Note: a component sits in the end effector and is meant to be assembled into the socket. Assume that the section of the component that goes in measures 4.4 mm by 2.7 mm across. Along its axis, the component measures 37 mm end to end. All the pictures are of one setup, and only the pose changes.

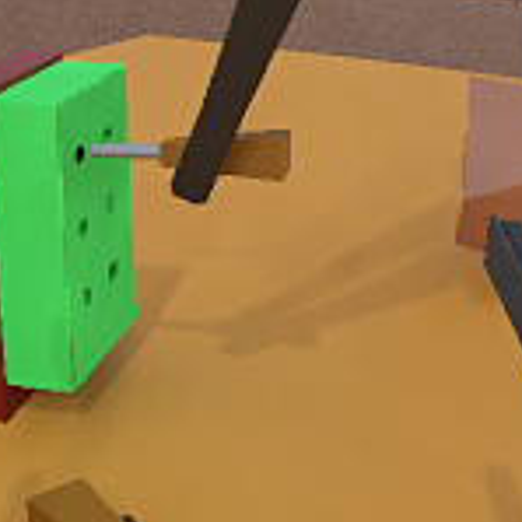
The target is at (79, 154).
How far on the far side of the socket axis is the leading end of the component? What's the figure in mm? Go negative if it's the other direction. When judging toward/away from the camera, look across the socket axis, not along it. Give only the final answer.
3
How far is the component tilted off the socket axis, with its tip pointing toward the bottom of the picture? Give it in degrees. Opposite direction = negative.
2
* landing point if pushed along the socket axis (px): (84, 150)

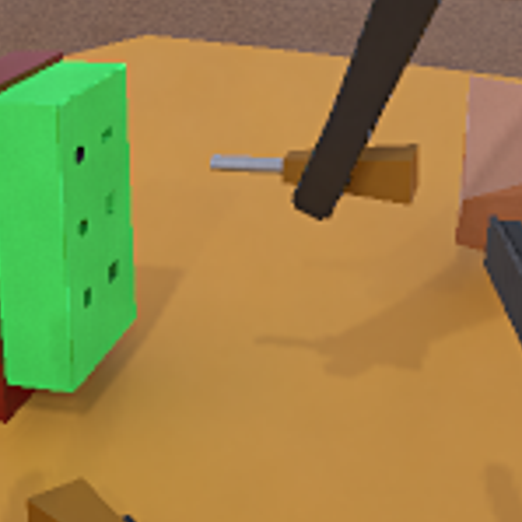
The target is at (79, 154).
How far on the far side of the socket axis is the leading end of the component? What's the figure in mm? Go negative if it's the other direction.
0
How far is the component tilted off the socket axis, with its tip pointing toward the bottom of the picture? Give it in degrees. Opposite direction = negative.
0
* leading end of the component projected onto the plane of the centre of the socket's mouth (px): (79, 154)

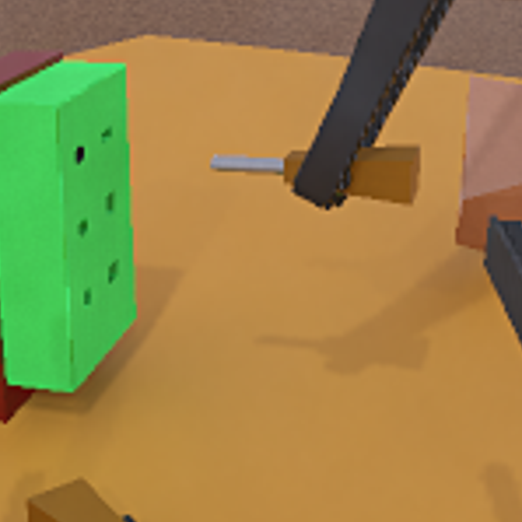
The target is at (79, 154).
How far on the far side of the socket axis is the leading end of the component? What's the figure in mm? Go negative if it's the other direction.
0
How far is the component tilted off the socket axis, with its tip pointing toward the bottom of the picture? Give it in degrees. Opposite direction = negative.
0
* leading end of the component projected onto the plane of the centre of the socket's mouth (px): (80, 154)

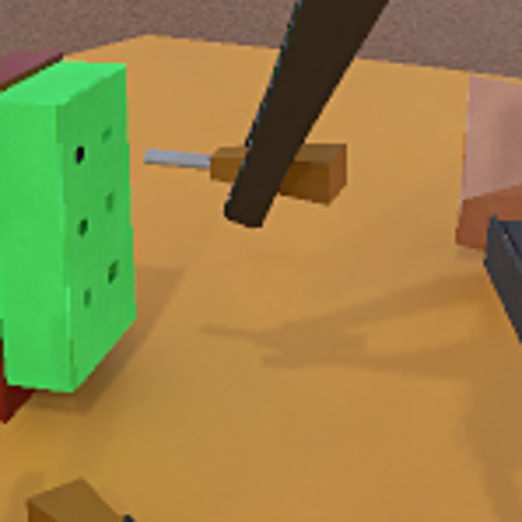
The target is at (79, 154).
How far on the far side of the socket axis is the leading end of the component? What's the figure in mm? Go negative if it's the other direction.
3
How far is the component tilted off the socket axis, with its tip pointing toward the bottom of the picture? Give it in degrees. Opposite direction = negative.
-2
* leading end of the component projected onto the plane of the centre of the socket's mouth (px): (86, 153)

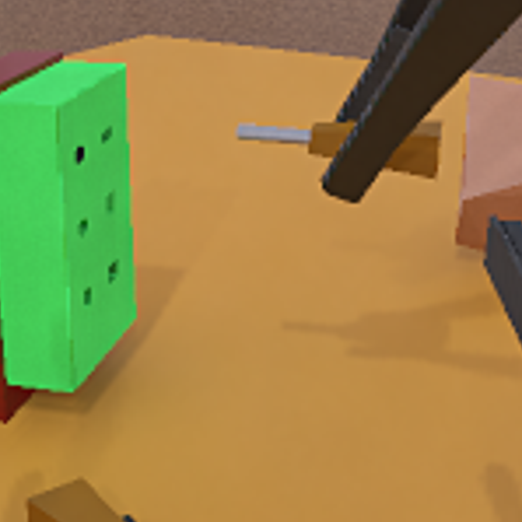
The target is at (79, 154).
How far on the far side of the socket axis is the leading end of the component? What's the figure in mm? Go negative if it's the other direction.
3
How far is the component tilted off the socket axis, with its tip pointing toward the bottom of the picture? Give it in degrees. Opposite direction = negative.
-2
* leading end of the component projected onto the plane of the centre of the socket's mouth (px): (87, 123)

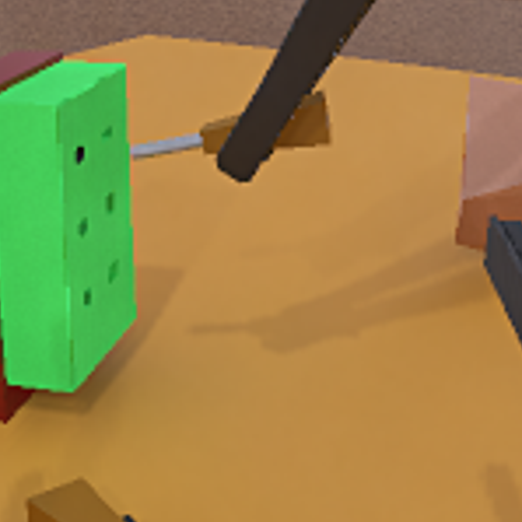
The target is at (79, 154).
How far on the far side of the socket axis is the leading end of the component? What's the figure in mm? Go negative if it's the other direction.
1
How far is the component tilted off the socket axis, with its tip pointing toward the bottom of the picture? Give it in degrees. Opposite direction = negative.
14
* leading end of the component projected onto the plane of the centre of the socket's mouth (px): (81, 150)

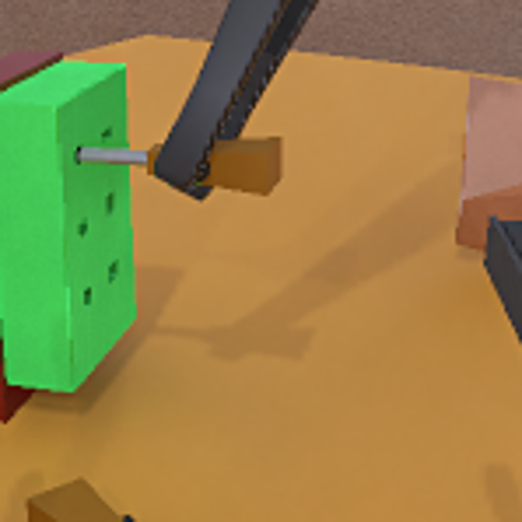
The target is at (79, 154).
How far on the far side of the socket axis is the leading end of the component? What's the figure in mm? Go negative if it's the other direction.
0
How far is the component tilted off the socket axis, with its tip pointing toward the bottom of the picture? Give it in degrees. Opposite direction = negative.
0
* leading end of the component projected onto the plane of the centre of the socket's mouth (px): (79, 154)

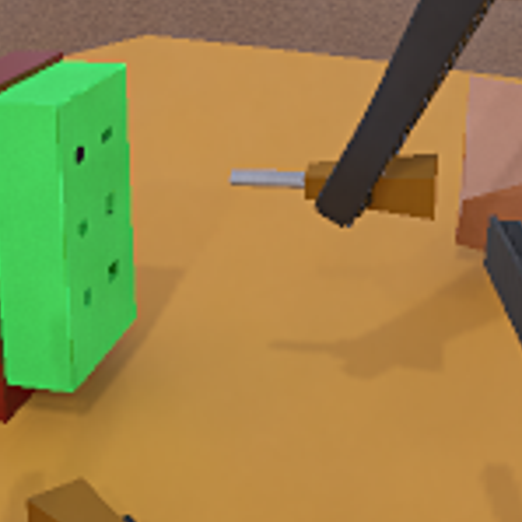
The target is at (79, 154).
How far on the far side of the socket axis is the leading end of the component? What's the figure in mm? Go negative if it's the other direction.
1
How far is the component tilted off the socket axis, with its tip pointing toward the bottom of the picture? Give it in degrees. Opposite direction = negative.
1
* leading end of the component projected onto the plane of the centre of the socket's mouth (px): (80, 168)
